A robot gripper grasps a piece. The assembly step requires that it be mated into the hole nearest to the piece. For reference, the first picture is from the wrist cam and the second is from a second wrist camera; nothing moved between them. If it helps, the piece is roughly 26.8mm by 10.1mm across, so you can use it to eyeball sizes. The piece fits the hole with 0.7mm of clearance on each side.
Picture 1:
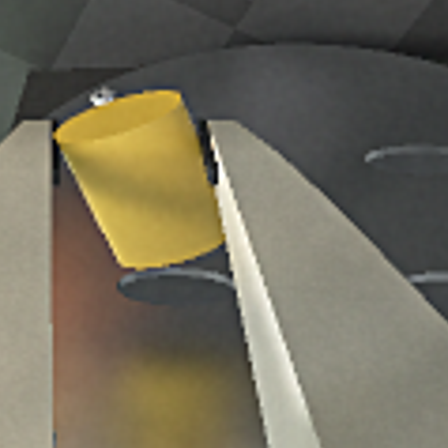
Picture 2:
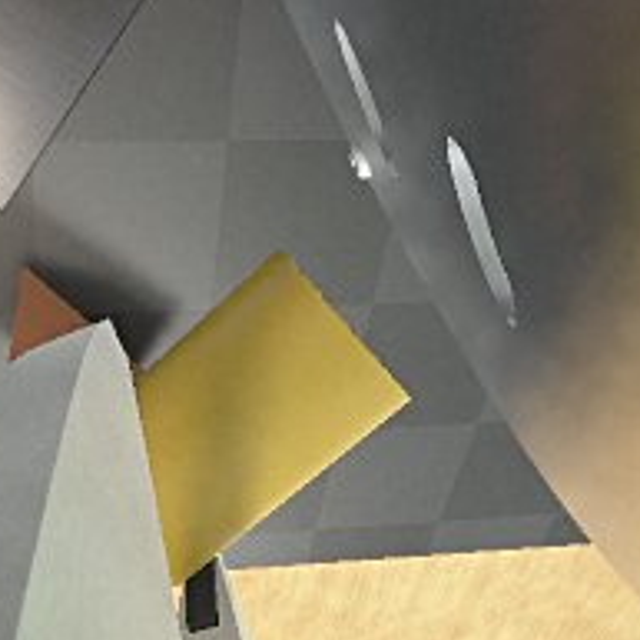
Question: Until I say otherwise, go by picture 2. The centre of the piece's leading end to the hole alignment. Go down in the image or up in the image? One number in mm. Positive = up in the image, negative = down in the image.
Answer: 1.9

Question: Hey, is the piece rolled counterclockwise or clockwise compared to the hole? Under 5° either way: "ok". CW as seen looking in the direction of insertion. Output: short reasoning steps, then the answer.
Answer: Across its leading end, its midline runs from (282, 251) to (408, 394)
Matched to the hole, that would run from (288, 258) to (401, 386)
So it's rolled about 10° counterclockwise
Answer: Counterclockwise

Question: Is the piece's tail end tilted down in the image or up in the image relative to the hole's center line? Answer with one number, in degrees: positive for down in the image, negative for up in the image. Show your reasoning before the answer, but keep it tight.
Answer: Leading end at (348, 327)
30 mm back along its center line: (166, 483)
If it were straight, that would be at (133, 438)
The difference has a component of 55.3 px down in the image
At about 7.77 px/mm, that's 55.3 / 7.77 = 7.1 mm
Its tail end leans asin(7.1 / 30) = 14° that way, so its leading end points up in the image
Answer: 14

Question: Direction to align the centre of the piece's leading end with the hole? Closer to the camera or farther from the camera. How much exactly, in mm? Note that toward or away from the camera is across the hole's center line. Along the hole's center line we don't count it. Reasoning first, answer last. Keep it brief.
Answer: Picture 2: leading end at (348, 327), hole at (483, 239)
Picture 1: leading end at (175, 244), hole at (175, 286)
Let g be the gap along the axis, d the offset away from picture 2's camera, and s the offset downward in picture 2
s ≈ 1.9 mm
In picture 2 it looks 17.3 mm out along the axis: 0.98 g + 0.18 d = 17.3
In picture 1 it looks 1.0 mm across the axis (right is positive): -0.51 d - 0.86 s = 1.0
Solving: g = 18.6 mm, d = -5.2 mm
Answer: Farther, 5.2 mm

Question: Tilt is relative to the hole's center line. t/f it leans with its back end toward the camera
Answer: false

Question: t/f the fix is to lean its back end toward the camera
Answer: true
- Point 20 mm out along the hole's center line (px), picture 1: (168, 222)
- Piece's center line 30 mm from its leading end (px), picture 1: (132, 150)
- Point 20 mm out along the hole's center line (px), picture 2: (330, 318)
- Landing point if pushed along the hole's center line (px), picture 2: (499, 249)
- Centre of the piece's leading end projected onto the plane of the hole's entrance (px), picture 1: (182, 304)

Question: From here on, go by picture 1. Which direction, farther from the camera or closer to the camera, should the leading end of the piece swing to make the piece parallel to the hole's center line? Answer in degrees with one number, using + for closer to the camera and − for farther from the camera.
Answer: 5

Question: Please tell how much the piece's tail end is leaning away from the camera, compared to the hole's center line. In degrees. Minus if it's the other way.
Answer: -5
